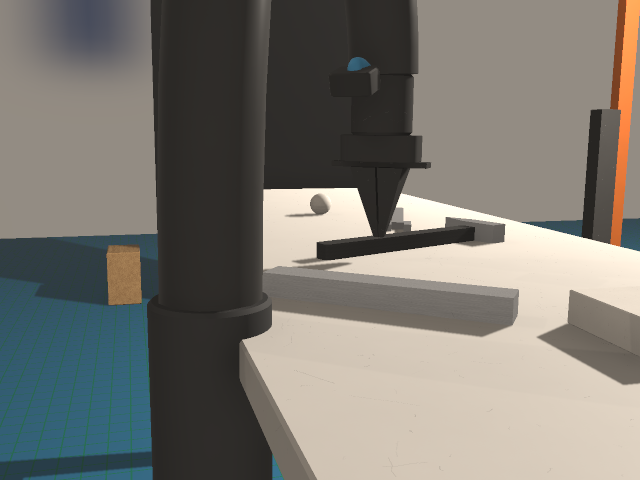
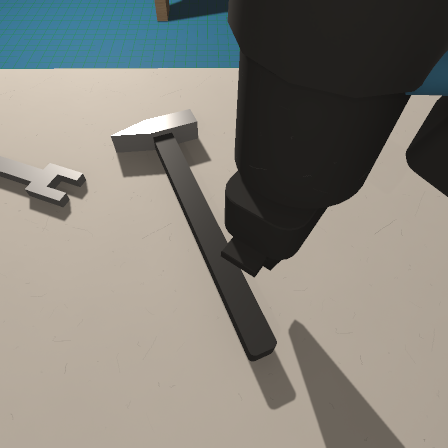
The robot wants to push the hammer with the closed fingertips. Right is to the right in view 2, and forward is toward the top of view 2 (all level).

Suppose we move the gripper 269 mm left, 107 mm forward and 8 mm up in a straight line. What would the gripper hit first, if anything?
Nothing
